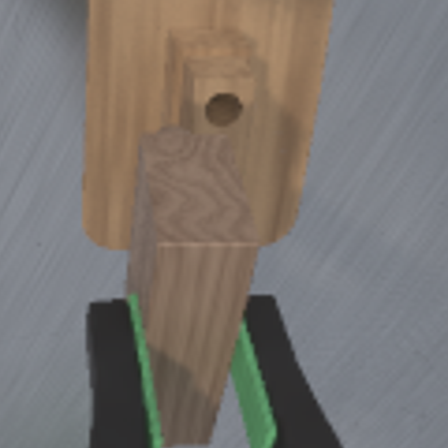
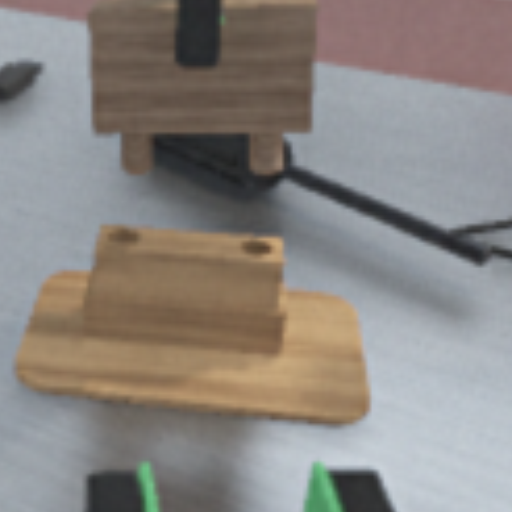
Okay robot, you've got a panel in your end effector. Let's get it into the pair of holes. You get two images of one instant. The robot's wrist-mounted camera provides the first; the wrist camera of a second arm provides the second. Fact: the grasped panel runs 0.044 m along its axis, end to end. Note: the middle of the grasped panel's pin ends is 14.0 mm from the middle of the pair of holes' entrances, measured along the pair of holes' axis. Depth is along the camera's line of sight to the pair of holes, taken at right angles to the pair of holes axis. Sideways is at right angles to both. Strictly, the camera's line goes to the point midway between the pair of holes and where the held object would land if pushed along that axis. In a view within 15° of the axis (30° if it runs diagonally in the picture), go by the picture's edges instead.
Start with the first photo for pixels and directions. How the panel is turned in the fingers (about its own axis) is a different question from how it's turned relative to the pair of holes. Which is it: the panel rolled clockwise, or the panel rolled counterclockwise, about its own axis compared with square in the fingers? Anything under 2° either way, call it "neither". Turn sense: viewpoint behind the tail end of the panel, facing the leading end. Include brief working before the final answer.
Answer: Across its leading end, its midline runs from (144, 204) to (180, 204)
Square in the fingers, that would run from (144, 204) to (180, 204)
So it's rolled about 0°
=> neither
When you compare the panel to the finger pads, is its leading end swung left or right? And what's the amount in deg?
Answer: 3° right
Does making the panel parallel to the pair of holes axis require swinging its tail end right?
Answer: Yes
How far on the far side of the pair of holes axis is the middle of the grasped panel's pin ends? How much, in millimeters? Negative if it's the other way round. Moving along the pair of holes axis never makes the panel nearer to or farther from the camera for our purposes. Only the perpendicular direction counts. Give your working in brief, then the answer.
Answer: The first photo: leading end at (162, 204), pair of holes at (215, 173)
The second photo: leading end at (200, 169), pair of holes at (189, 242)
Let g be the gap along the axis, d the offset away from the first photo's camera, and s the offset to the right in the first photo
s ≈ -13.2 mm
In the first photo it looks 2.2 mm out along the axis: 0.56 g + 0.83 d + 0.05 s = 2.2
In the second photo it looks 19.0 mm out along the axis: 0.9 g - 0.15 d - 0.42 s = 19.0
Solving: g = 14.0 mm, d = -6.0 mm
=> -6.0
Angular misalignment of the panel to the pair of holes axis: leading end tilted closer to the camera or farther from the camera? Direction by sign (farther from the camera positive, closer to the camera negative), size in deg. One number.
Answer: -4
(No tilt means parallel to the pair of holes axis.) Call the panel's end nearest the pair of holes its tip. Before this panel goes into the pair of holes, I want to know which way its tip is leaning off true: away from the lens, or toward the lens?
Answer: Toward the lens
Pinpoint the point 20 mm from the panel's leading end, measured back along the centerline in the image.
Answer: (173, 268)
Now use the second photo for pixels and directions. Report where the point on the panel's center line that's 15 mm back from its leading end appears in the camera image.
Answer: (200, 114)
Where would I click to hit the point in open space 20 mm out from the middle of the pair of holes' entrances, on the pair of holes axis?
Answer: (195, 169)
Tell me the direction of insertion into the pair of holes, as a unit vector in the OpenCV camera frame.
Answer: [0.01, 0.88, 0.48]
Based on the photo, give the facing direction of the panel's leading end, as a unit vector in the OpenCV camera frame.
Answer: [0.08, 0.90, 0.44]
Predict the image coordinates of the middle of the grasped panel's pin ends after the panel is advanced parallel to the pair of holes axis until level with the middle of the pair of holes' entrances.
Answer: (196, 218)
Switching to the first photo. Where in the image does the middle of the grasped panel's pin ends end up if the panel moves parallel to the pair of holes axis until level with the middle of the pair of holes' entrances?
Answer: (153, 170)
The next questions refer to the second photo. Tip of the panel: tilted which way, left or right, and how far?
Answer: 4° to the right
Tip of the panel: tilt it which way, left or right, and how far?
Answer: 4° to the left
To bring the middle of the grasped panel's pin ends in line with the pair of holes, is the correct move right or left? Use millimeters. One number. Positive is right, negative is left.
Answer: -1.2
